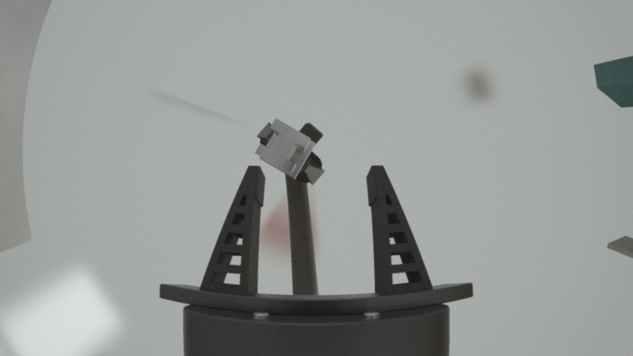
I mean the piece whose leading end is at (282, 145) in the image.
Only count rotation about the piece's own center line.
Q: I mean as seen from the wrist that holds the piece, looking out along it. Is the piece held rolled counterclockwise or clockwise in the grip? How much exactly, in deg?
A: clockwise, 10.6 degrees

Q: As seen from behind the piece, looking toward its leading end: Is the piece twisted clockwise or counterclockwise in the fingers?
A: clockwise
